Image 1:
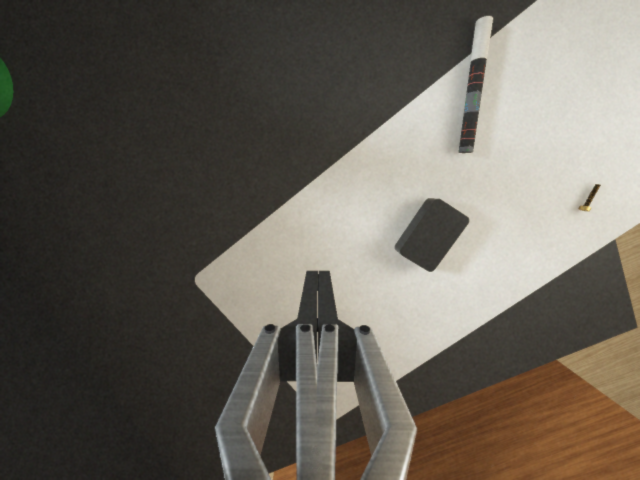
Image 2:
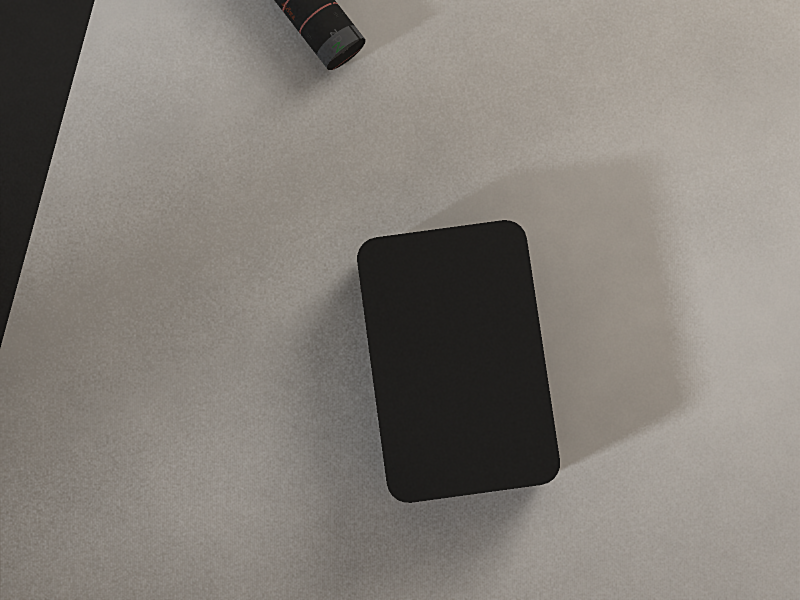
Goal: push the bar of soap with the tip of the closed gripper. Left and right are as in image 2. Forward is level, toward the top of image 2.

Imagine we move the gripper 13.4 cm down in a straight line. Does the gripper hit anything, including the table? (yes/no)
no
